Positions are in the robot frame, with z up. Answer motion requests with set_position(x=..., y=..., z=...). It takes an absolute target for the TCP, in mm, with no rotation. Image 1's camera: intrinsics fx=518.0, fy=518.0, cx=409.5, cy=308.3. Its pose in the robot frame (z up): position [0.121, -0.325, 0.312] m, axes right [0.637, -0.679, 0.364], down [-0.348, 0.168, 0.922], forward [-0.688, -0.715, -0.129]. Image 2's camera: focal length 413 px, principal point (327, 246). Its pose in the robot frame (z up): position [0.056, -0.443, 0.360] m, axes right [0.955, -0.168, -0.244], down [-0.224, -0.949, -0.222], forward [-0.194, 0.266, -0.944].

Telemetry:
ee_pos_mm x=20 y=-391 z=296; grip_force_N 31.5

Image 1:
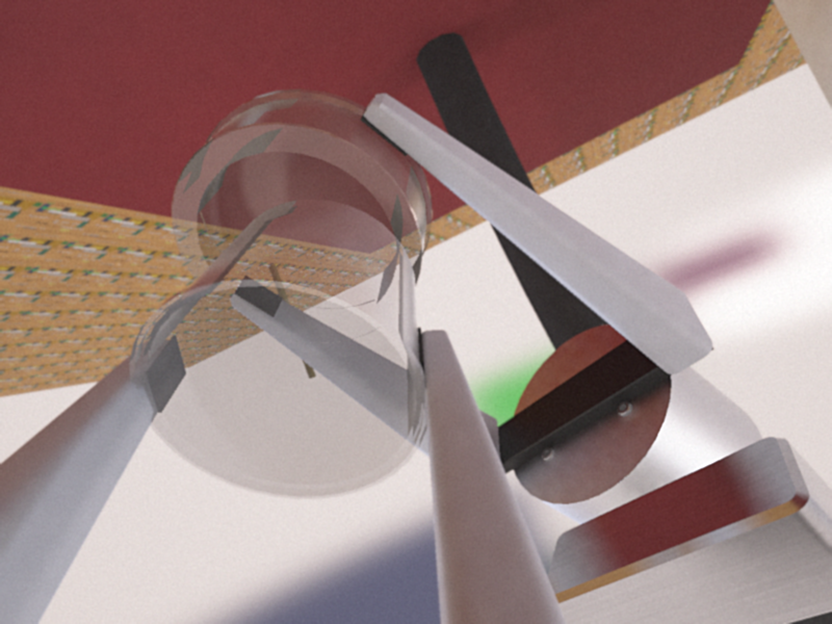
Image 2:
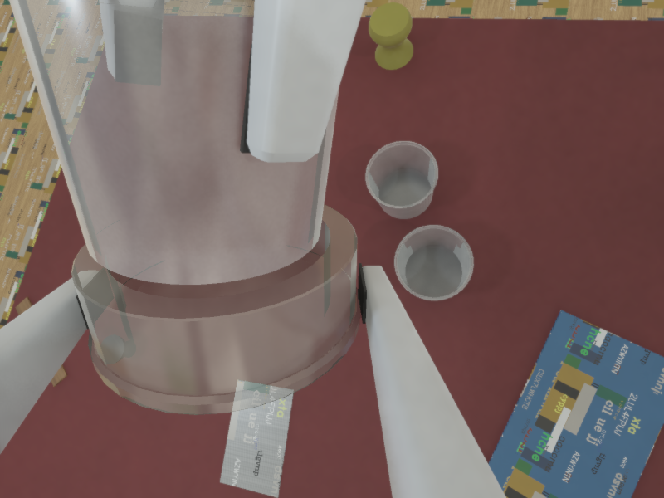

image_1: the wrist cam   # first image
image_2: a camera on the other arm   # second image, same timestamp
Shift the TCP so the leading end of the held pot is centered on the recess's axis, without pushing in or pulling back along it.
set_position(x=19, y=-384, z=288)
